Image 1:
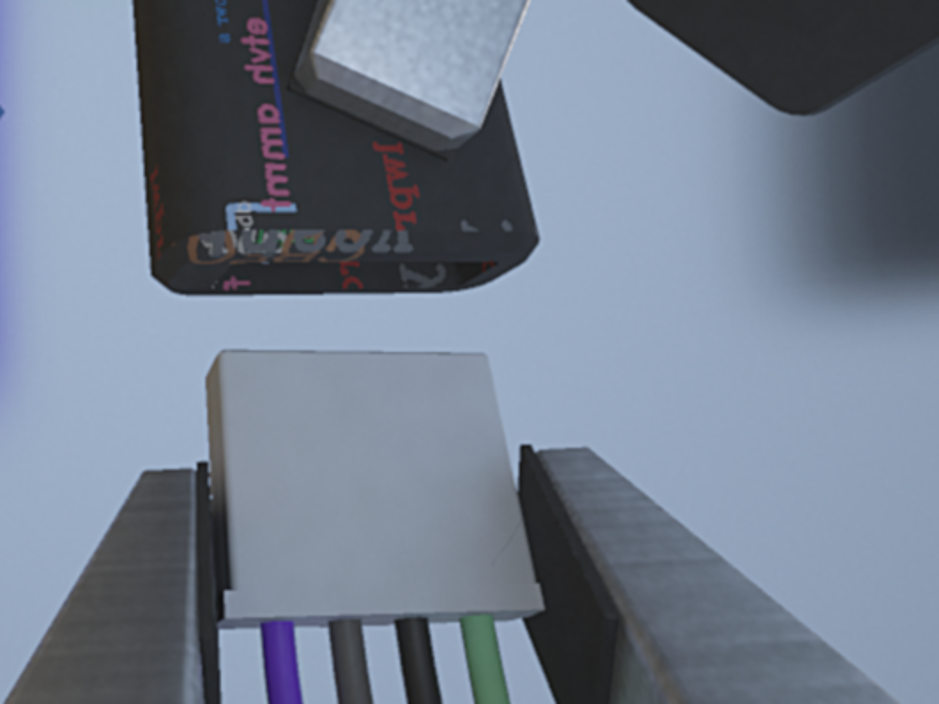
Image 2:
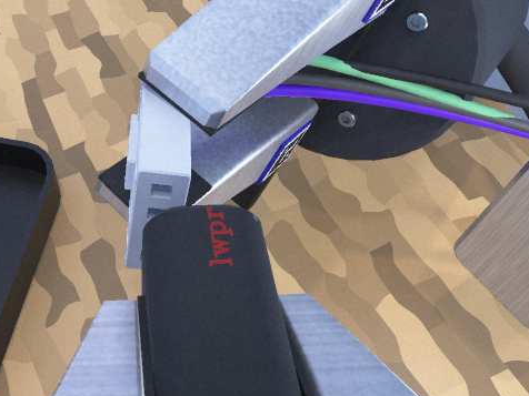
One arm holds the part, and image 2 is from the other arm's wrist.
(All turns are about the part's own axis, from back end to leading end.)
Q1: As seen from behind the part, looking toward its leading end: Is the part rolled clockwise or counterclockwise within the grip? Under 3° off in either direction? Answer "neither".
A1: Clockwise
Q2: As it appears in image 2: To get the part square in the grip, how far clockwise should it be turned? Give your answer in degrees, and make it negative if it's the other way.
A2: 11.4
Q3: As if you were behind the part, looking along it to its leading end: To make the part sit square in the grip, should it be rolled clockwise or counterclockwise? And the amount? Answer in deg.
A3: 11.4° counterclockwise
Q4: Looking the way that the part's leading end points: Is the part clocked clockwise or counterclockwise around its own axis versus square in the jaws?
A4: Clockwise
